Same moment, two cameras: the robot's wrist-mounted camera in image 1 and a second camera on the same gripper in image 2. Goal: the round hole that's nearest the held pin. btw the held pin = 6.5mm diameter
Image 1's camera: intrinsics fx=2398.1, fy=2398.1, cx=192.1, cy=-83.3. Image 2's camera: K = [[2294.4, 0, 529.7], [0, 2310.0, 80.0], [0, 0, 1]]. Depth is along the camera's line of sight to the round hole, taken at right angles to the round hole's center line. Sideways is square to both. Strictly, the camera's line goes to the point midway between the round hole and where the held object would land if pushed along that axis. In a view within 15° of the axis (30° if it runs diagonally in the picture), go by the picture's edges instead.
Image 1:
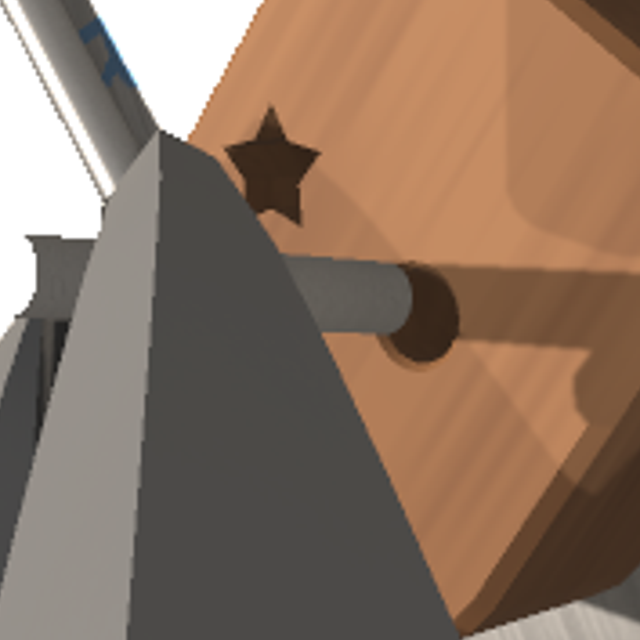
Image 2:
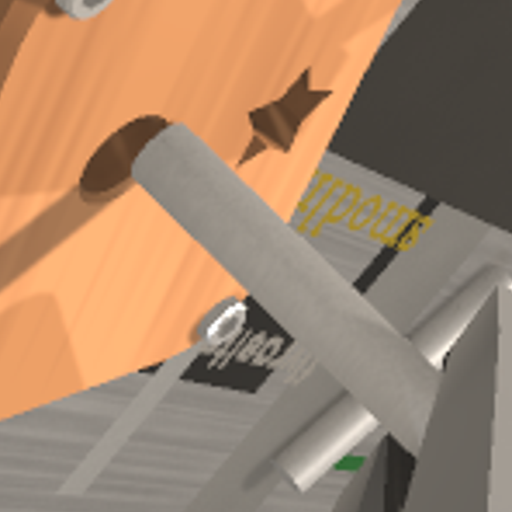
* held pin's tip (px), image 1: (383, 298)
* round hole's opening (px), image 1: (415, 316)
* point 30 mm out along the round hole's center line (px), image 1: (187, 351)
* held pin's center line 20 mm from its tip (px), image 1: (231, 288)
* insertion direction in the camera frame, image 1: [0.68, 0.03, 0.74]
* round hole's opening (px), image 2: (124, 159)
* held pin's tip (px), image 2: (158, 150)
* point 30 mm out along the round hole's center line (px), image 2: (358, 391)
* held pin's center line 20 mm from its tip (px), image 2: (318, 307)
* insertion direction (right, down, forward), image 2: [-0.70, -0.61, 0.37]
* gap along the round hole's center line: 0.6 mm
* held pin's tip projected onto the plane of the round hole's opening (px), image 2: (154, 146)
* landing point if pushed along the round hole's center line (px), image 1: (387, 297)
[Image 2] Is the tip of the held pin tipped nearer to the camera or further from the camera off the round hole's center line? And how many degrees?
7 degrees nearer
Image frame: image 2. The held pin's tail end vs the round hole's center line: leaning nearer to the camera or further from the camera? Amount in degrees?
7 degrees further
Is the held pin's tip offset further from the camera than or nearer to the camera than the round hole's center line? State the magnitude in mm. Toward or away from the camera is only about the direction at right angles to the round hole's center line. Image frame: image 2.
2.2 mm further
